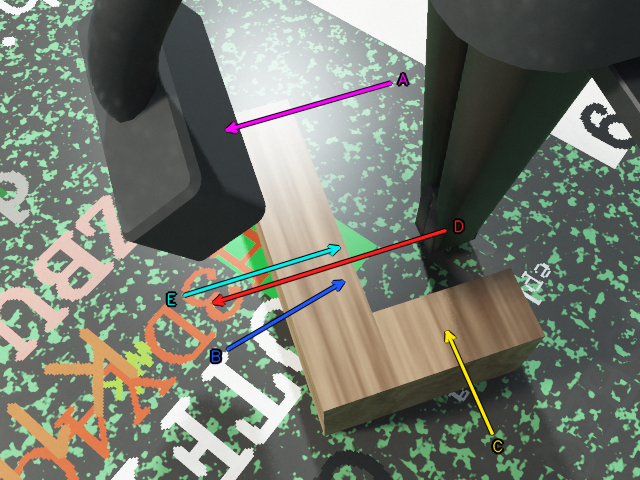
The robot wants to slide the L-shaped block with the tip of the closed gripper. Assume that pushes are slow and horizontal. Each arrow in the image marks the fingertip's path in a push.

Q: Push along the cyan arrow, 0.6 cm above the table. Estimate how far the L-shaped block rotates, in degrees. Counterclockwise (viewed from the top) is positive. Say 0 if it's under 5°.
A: -23
